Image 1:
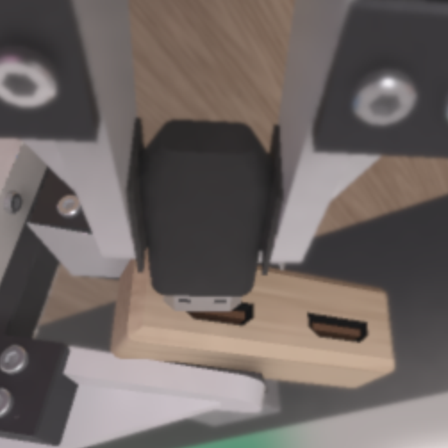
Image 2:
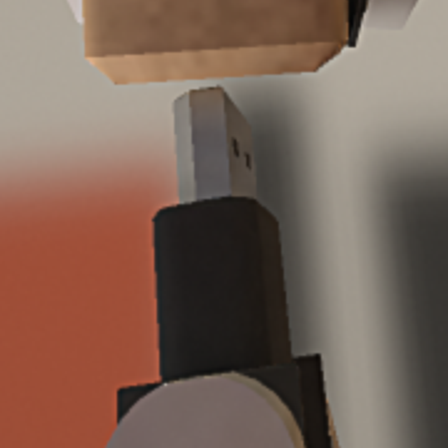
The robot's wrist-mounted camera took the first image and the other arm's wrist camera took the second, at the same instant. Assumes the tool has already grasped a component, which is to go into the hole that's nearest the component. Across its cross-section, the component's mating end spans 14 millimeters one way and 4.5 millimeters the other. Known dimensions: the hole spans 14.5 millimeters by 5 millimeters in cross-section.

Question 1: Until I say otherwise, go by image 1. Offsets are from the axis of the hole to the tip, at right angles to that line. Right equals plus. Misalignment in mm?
-4 mm
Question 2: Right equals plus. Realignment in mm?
4 mm
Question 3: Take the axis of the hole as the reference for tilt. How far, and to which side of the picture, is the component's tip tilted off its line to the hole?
19° to the right
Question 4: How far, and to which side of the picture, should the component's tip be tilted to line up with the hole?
19° to the left
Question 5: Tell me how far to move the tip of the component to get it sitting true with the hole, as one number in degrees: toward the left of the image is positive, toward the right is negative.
19°
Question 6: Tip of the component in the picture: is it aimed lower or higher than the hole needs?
lower
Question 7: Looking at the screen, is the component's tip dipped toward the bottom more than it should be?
Yes
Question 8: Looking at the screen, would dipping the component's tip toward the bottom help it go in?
No
